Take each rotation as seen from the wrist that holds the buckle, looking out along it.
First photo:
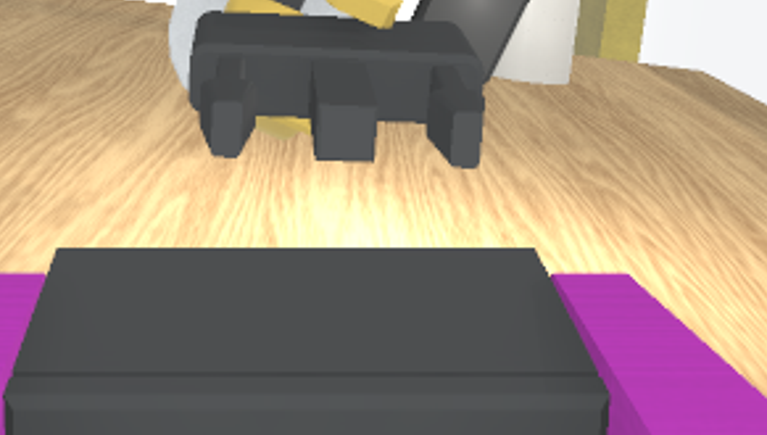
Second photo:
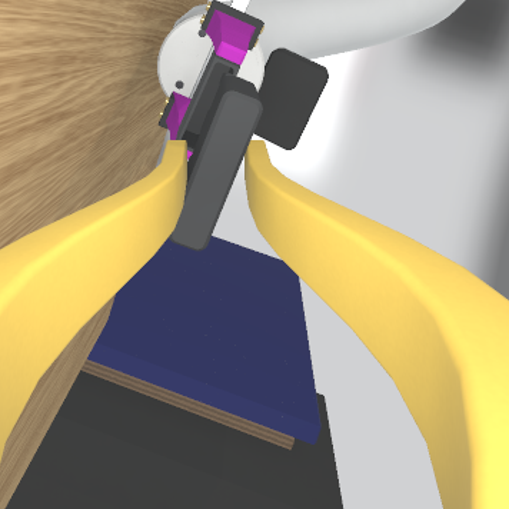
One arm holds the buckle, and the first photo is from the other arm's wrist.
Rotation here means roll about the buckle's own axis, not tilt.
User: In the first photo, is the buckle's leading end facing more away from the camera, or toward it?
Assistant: toward
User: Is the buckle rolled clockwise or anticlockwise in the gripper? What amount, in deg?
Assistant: 21.3° clockwise
